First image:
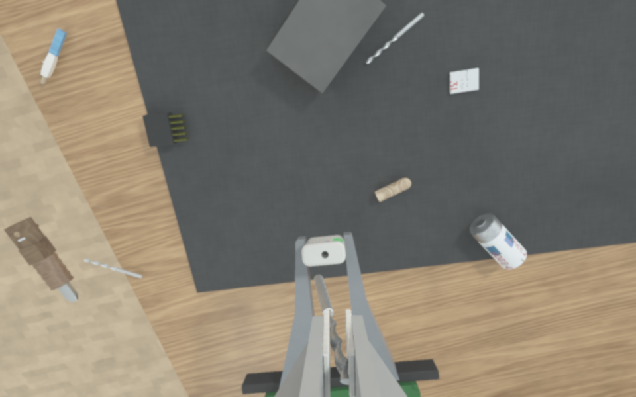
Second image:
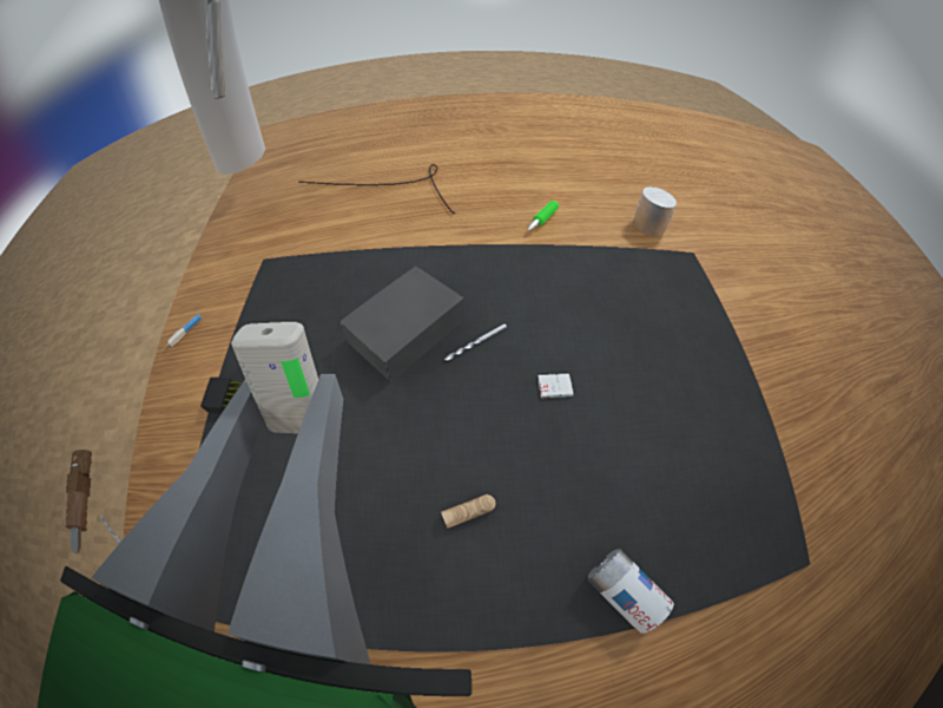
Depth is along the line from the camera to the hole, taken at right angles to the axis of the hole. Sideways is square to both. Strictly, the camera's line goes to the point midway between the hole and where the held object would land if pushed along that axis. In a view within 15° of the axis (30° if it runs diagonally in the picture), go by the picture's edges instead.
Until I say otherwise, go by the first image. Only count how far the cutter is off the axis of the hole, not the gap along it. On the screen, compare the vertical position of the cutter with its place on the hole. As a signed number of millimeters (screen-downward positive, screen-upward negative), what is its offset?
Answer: -1.3 mm
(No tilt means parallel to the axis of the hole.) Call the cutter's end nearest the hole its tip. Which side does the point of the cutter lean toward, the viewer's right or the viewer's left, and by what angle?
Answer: The viewer's left, 10°
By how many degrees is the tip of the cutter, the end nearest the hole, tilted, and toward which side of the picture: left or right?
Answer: 10° to the left
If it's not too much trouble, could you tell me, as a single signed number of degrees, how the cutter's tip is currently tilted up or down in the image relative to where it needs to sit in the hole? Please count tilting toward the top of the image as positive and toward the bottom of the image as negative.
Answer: +14°
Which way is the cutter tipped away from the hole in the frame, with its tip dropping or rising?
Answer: rising
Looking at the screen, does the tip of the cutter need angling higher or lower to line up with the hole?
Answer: Lower
